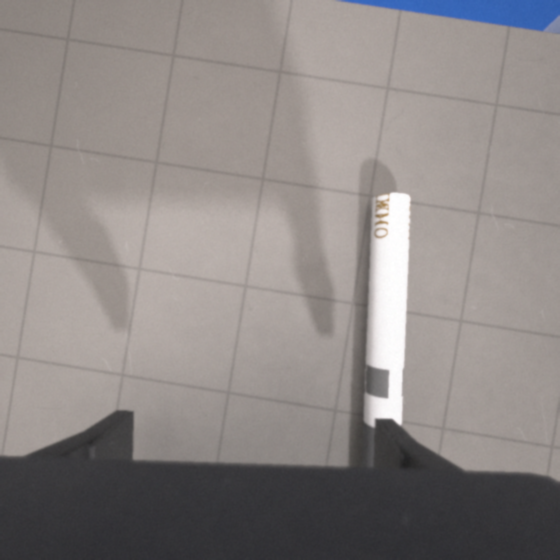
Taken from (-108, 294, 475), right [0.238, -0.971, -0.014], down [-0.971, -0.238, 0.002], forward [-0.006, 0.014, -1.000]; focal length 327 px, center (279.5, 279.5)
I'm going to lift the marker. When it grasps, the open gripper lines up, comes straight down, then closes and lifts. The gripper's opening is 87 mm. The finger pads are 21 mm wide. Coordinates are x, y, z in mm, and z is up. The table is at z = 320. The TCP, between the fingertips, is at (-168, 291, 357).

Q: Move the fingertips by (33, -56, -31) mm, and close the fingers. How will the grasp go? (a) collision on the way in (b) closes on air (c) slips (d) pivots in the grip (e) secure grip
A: e

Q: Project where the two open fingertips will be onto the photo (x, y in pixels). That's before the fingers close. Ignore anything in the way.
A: (301, 366) and (494, 371)
